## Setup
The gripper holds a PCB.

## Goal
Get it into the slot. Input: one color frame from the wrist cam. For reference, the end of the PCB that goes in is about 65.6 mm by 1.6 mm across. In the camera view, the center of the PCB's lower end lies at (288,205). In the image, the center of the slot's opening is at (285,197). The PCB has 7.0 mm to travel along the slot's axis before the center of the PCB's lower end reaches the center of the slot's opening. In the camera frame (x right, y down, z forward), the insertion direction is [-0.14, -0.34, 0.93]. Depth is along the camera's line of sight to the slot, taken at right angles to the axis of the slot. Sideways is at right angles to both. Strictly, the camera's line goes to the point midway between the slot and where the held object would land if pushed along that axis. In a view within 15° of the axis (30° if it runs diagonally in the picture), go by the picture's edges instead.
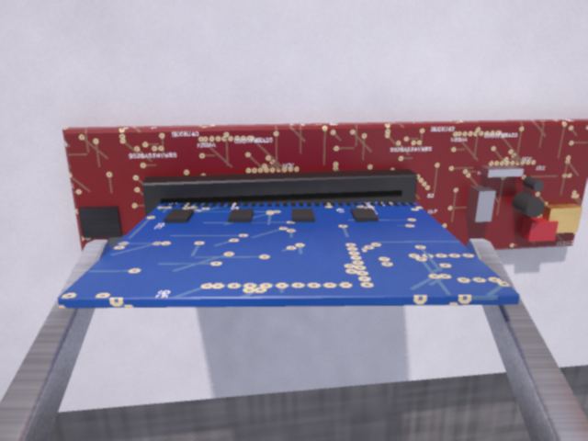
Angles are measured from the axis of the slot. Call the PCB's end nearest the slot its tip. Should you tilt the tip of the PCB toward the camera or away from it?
toward
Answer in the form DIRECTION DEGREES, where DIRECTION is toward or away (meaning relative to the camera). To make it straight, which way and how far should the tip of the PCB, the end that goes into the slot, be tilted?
toward 7
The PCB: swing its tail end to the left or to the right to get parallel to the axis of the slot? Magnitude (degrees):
5 degrees right
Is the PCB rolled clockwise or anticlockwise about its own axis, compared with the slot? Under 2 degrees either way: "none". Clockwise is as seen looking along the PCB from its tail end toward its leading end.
none
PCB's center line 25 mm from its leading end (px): (289,234)
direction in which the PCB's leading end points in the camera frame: [-0.01, -0.27, 0.96]
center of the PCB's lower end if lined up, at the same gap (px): (288,205)
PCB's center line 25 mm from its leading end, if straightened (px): (303,243)
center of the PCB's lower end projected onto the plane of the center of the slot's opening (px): (285,197)
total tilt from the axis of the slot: 8 degrees
